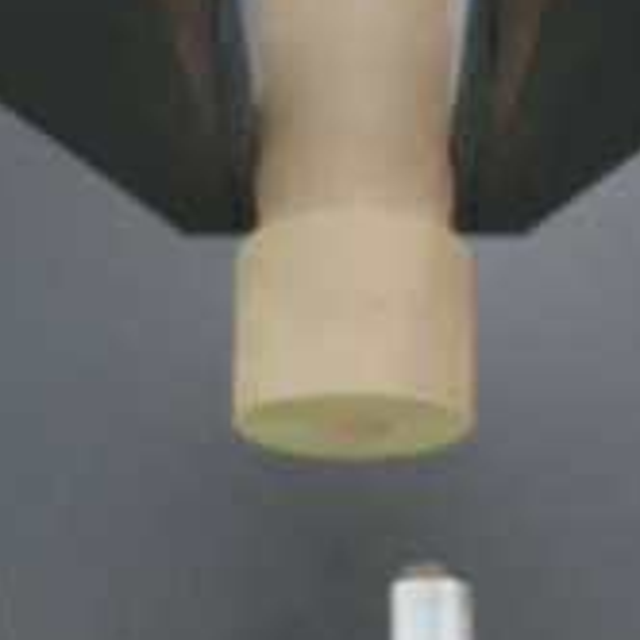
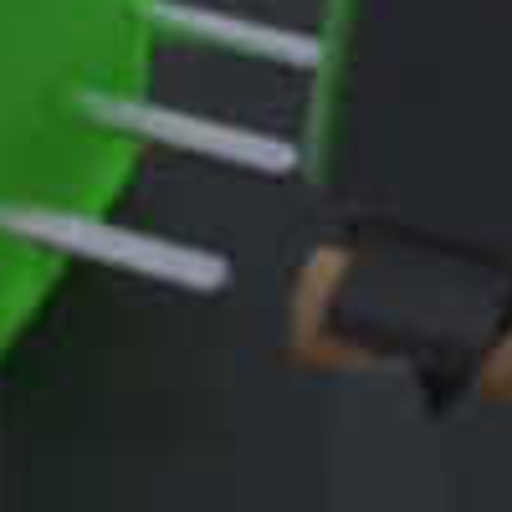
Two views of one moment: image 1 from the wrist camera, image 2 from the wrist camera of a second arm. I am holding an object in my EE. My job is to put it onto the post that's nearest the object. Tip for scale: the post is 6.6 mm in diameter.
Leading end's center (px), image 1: (353, 428)
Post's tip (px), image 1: (430, 569)
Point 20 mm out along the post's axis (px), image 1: (425, 313)
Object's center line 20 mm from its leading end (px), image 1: (354, 184)
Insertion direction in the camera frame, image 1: [0.00, 0.97, -0.25]
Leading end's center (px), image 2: (307, 303)
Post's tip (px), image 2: (227, 284)
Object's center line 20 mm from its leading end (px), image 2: (429, 331)
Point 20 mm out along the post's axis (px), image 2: (347, 321)
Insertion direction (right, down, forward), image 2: [-0.93, -0.30, 0.22]
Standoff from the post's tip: 12 mm
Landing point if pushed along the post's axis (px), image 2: (236, 281)
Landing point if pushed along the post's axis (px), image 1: (353, 581)
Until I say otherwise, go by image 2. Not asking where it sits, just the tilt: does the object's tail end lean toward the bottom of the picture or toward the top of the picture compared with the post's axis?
Up
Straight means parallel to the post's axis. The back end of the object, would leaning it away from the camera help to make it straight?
Yes
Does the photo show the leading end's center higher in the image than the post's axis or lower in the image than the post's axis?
Higher
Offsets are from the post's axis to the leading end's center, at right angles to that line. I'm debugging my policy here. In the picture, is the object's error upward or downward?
Upward
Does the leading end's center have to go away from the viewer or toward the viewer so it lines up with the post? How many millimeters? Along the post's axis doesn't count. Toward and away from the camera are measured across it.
6 mm toward
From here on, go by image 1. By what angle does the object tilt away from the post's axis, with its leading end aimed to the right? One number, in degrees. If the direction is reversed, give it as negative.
0
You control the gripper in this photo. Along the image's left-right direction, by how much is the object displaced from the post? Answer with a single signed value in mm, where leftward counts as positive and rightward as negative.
+6 mm
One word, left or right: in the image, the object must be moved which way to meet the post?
right
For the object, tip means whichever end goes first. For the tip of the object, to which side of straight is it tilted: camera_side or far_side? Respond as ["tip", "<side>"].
["tip", "far_side"]
